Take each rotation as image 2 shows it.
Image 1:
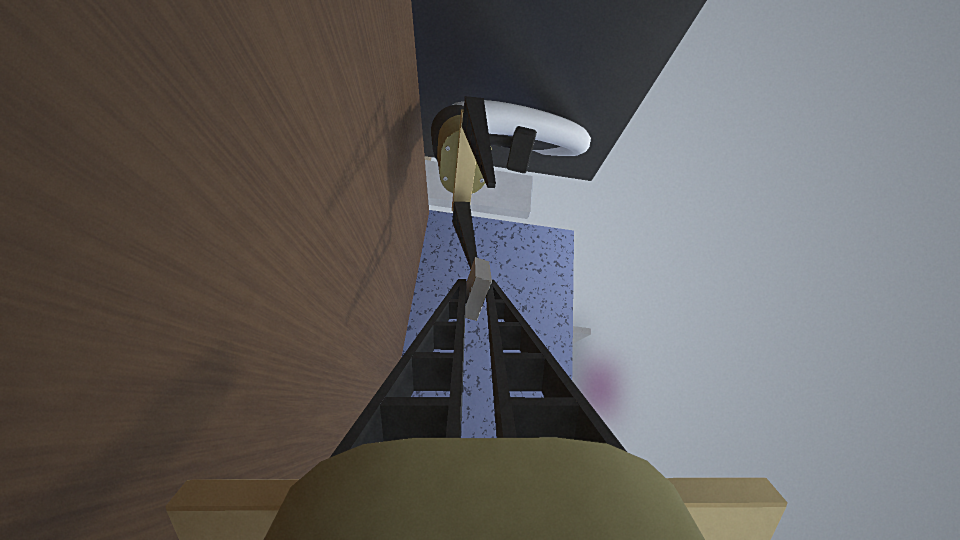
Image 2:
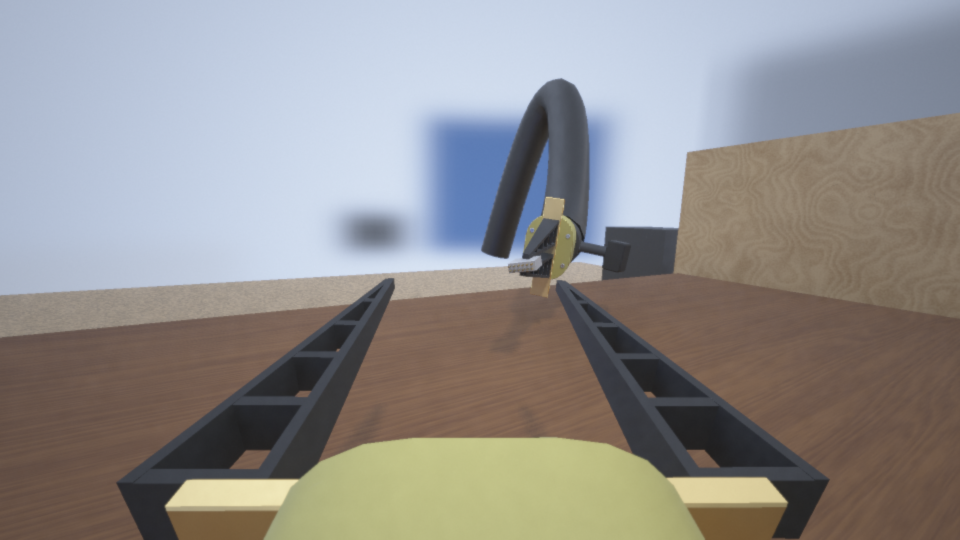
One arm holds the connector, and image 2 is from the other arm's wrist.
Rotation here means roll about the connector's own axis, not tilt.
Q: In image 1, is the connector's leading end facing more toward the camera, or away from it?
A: Away
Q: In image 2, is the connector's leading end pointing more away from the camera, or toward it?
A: Toward
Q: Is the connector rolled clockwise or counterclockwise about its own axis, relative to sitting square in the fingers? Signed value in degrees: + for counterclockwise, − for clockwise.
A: +17
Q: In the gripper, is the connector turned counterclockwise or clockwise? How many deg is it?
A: Counterclockwise, 17°
